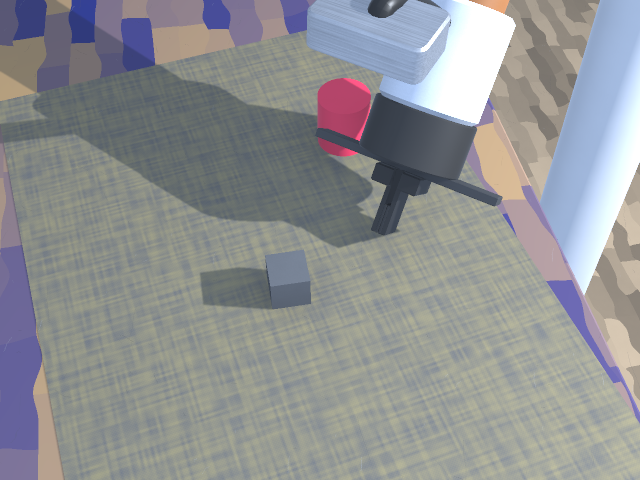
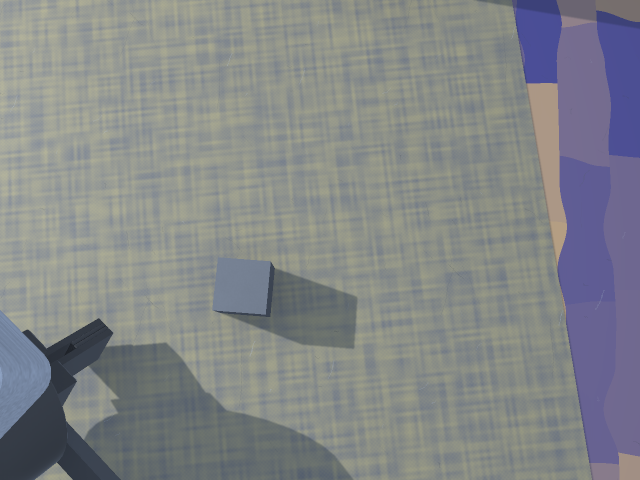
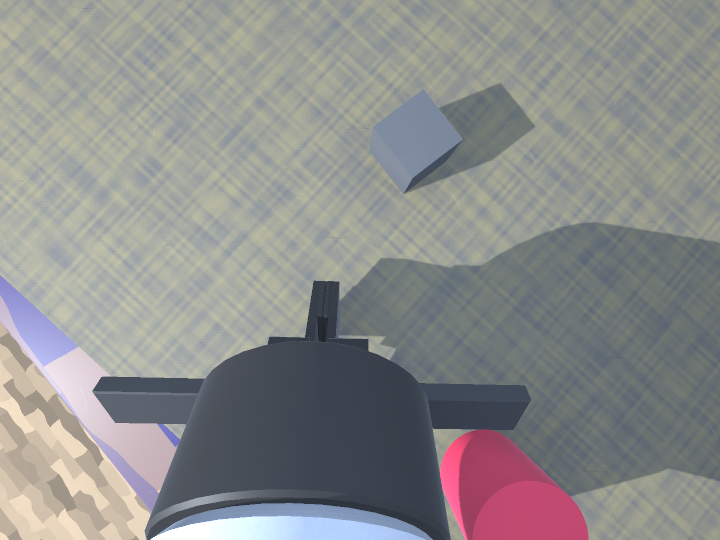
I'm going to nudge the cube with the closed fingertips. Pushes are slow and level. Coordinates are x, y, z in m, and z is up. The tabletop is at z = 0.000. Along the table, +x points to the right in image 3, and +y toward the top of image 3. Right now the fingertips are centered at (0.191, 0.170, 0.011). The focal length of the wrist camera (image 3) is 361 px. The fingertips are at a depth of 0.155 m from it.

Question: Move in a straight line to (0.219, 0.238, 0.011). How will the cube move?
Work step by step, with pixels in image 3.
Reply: The push goes from (327, 301) to (392, 146).
In image 3, it goes mostly up.
The center of mass is at (412, 145).
The push's line passes left of the center of mass.
Pushing up, left of the center of mass, turns it clockwise.
Answer: It slides, and turns clockwise by about 40° (seen from above).
